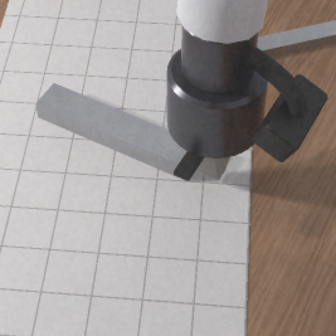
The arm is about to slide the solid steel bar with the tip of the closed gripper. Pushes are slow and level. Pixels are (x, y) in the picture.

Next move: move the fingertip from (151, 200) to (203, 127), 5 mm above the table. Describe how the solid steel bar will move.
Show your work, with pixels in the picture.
In the picture, it goes mostly up.
The center of mass is at (117, 130).
The push's line passes right of the center of mass.
Pushing up, right of the center of mass, turns it counterclockwise.
Answer: It slides, and turns counterclockwise by about 40° (seen from above).
